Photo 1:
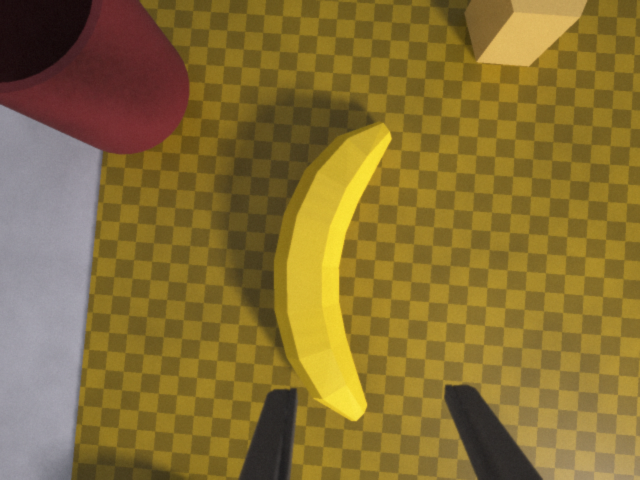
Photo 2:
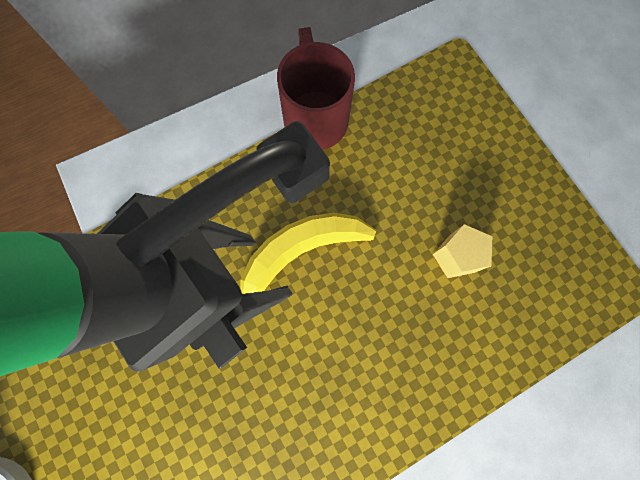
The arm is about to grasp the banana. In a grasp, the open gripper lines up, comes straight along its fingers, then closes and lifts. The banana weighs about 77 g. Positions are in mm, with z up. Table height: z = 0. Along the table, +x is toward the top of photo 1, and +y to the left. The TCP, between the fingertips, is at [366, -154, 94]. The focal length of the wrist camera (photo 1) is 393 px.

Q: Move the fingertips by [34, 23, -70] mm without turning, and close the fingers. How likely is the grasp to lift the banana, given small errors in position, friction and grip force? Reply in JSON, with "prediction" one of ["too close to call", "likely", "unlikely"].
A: {"prediction": "too close to call"}

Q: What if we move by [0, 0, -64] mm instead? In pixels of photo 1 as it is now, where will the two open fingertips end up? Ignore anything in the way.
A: [309, 344] and [403, 341]

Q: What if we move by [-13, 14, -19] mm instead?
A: [259, 413] and [384, 410]
